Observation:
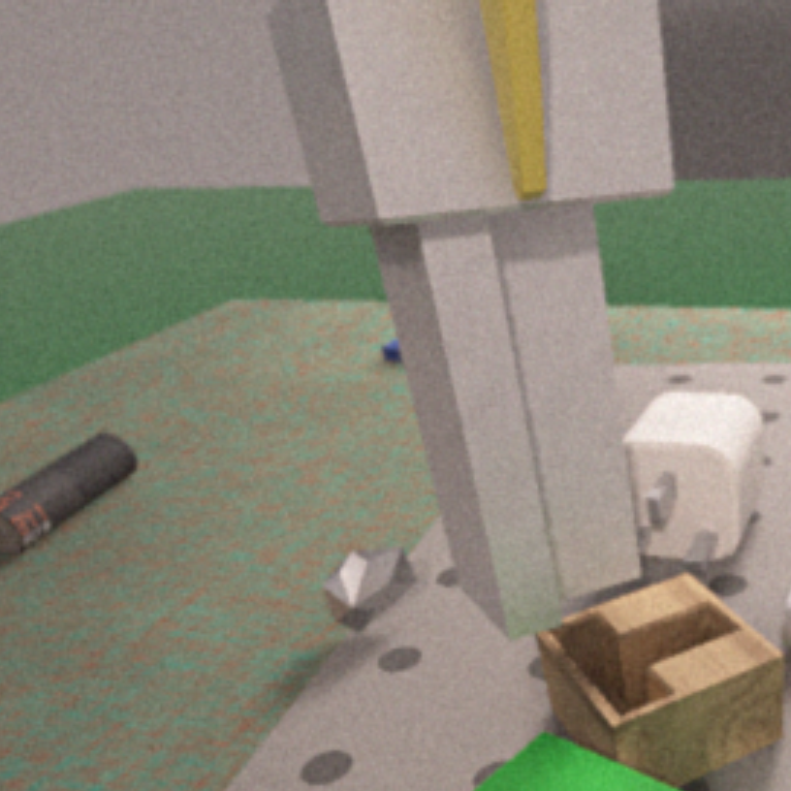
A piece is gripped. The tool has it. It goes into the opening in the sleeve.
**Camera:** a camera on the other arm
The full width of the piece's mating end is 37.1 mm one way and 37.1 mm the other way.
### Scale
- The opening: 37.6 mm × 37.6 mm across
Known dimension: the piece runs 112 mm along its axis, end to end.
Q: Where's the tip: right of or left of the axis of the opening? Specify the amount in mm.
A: Left, 20.4 mm
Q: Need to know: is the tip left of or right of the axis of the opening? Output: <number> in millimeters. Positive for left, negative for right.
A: 20.4
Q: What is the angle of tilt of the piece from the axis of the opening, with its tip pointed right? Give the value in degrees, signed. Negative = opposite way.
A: 0
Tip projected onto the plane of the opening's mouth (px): [565, 628]
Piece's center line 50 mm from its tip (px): [517, 365]
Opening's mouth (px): [654, 641]
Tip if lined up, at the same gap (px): [650, 602]
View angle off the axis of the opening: 55°
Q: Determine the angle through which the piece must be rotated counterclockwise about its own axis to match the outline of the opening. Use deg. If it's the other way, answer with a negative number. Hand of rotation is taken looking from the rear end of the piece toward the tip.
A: 0
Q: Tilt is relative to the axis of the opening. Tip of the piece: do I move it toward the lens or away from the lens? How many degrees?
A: Away from the lens, 9°
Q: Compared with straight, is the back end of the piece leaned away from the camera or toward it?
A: Away from the camera
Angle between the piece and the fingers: 9°
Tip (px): [558, 589]
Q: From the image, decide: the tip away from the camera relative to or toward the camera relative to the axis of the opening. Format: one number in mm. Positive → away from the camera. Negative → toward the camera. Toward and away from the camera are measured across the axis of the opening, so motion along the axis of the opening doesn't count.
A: 10.6
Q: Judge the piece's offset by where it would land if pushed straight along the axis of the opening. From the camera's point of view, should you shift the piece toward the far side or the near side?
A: The near side
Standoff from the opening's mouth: 11.0 mm
